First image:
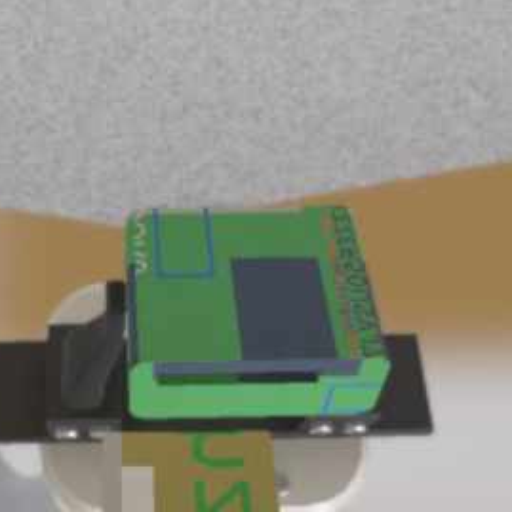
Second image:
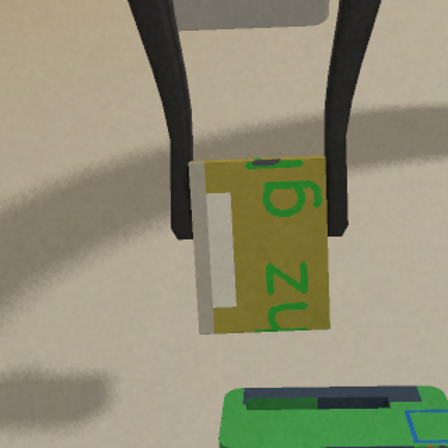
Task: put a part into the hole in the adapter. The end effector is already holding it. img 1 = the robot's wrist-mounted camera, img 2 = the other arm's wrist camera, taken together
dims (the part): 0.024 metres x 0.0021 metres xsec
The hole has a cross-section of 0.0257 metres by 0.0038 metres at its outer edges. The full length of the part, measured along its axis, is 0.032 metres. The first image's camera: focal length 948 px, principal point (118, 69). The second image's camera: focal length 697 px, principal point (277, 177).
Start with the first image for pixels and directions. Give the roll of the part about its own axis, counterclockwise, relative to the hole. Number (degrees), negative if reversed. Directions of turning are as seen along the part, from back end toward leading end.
1
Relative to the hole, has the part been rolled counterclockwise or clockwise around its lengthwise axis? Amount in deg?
counterclockwise, 1 degree
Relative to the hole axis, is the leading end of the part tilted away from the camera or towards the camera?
away
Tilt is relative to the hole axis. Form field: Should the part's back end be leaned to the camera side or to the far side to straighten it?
The back end should be leaned 4° to the far side.
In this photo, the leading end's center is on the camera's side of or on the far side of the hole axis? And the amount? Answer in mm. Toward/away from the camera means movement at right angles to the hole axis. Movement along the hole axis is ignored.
camera's side, 7 mm
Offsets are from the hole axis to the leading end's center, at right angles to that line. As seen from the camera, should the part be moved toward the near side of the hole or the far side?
far
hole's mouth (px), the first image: (238, 378)
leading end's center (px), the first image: (186, 435)
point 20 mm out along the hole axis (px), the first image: (254, 508)
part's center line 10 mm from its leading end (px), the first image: (189, 504)
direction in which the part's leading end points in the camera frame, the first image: [0.00, -0.65, 0.76]
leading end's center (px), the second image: (264, 330)
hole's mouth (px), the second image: (318, 403)
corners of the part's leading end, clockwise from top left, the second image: (200, 330), (329, 325), (330, 329), (199, 335)
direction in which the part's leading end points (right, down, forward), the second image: [0.04, 0.98, 0.17]
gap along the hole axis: 12 mm
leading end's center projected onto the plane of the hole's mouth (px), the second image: (266, 387)
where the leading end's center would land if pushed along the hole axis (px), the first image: (180, 361)
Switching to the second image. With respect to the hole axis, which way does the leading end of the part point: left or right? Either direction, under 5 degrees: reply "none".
none
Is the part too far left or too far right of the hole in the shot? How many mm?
Left, 10 mm
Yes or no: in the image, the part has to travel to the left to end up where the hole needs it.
No
